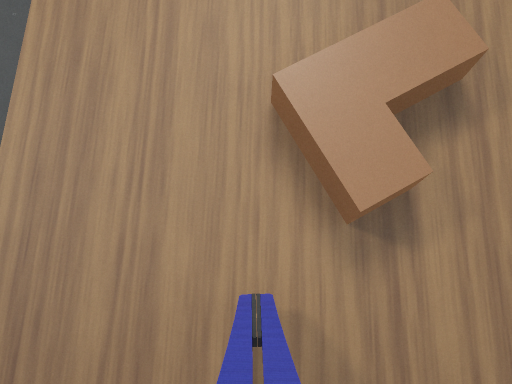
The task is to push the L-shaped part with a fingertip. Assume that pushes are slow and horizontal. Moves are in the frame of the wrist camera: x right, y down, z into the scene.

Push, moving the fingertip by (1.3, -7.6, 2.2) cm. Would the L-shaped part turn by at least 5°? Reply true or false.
true

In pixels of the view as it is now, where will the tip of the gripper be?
(290, 83)

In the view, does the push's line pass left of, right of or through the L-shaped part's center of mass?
Left of it

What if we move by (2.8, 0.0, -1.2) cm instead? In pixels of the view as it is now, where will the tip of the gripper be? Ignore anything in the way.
(348, 307)
